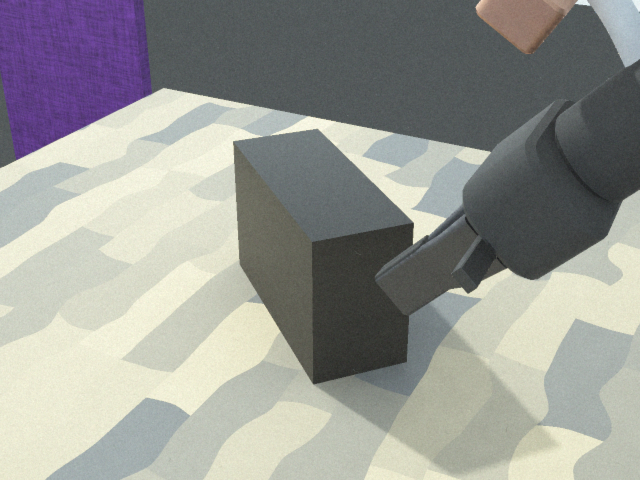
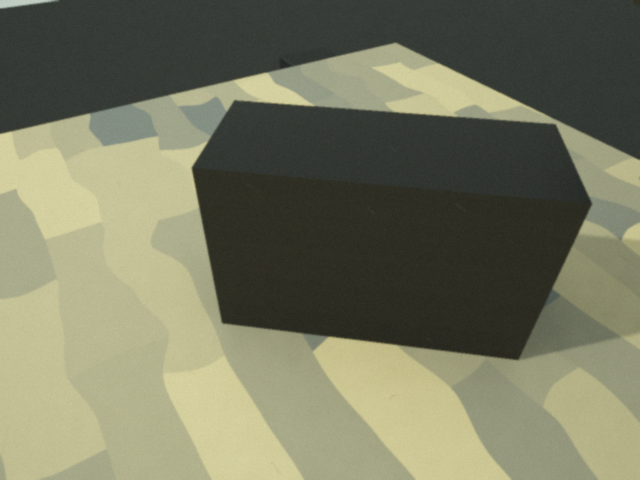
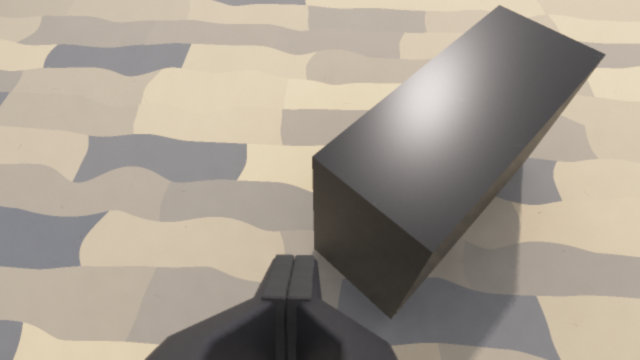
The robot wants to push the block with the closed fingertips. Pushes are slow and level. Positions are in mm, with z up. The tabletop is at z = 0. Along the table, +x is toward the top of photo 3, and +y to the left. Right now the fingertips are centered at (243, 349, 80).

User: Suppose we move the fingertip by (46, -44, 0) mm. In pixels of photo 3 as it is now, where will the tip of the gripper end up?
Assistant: (399, 183)

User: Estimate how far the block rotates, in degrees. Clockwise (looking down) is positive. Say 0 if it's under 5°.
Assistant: 0

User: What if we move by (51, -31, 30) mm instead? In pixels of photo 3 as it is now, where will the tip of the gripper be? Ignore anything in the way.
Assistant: (378, 129)

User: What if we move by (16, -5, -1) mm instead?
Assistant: (309, 248)

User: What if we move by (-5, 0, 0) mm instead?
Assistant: (294, 301)

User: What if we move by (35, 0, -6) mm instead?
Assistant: (298, 213)

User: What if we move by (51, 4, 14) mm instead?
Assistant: (288, 155)

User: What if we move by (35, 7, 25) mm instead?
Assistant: (276, 170)

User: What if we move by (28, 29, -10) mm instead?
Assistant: (230, 232)
